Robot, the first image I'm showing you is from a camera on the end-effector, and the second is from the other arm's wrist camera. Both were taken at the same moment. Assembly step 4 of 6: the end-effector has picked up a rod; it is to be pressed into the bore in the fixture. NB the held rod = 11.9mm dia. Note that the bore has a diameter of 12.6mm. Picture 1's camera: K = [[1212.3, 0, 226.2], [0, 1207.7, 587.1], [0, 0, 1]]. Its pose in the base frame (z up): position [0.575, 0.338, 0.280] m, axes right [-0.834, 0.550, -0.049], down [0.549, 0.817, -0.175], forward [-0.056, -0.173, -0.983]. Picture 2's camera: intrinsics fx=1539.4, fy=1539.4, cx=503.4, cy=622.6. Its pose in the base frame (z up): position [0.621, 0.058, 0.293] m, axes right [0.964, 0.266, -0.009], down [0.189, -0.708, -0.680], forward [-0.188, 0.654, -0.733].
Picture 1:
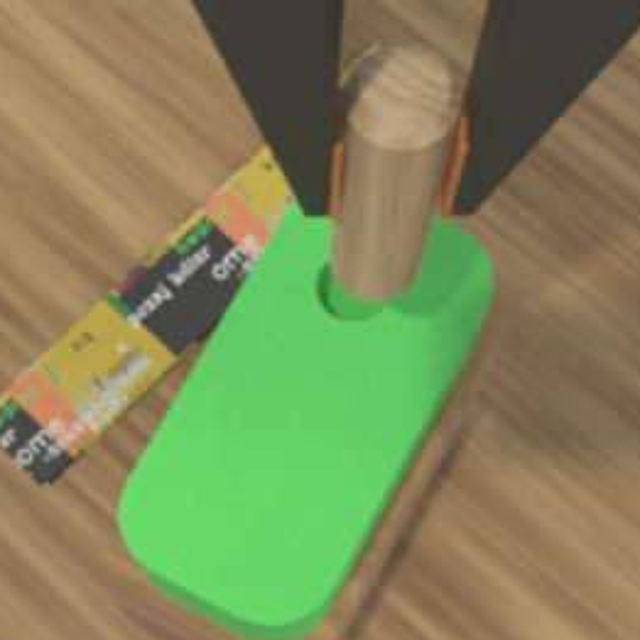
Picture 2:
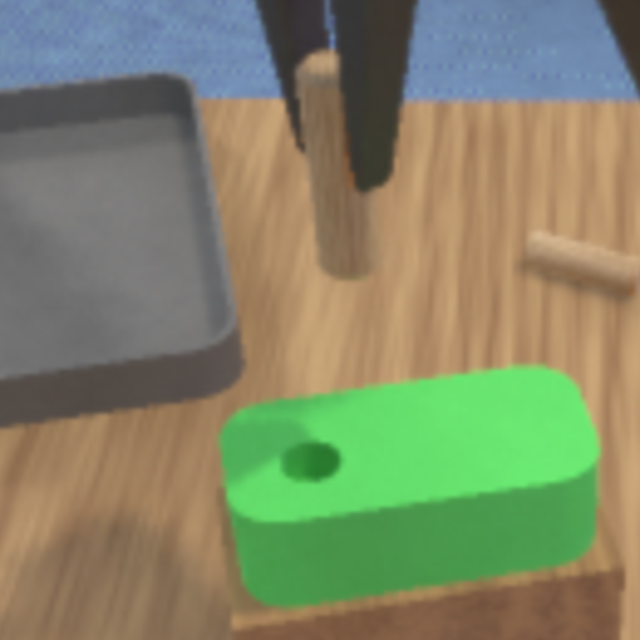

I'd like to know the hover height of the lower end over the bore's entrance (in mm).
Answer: 39.5

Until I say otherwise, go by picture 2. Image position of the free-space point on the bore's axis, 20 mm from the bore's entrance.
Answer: (300, 383)

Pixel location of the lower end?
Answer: (351, 267)

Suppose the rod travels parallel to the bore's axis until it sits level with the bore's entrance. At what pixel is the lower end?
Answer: (366, 430)

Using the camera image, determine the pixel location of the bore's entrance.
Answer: (310, 461)

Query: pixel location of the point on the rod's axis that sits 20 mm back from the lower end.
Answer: (341, 171)

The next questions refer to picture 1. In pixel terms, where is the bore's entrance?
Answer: (354, 286)

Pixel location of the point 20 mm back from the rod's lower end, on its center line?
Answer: (387, 188)

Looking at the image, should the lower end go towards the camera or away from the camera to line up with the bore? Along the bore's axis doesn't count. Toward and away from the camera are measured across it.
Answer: Away

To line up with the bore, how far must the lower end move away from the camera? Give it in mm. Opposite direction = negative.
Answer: +14.2

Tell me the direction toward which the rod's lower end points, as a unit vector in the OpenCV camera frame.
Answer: [0.04, 0.17, 0.98]

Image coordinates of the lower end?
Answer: (374, 263)

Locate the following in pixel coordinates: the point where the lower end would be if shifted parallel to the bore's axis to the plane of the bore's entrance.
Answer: (357, 368)

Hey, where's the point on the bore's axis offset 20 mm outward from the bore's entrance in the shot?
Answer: (361, 230)
